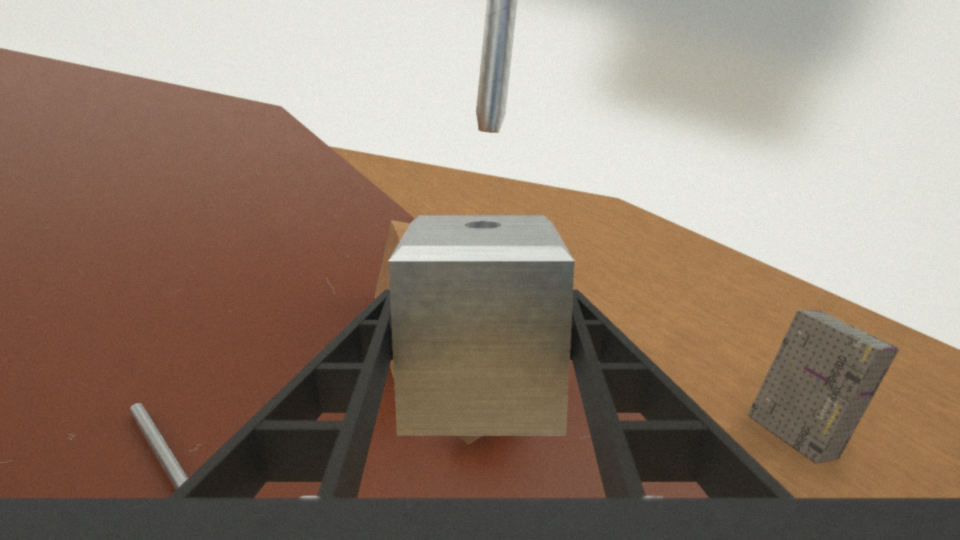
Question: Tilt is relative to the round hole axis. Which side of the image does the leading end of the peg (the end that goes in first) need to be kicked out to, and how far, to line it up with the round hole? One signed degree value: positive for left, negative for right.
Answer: -6°

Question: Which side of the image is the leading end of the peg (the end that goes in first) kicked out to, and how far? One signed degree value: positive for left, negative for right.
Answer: 6°

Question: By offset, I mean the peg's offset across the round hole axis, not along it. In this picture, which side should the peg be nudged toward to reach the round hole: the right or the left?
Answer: It should be nudged toward the left.

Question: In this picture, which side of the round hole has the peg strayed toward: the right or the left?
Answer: It has strayed toward the right.

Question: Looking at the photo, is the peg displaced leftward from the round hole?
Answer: No

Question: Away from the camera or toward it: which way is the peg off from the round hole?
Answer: away

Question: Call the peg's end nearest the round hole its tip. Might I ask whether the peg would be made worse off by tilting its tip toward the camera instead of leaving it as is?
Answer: Yes

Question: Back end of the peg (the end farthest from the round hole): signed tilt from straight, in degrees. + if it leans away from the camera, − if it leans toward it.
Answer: 9°

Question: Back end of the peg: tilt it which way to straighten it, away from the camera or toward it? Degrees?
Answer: Toward the camera, 9°
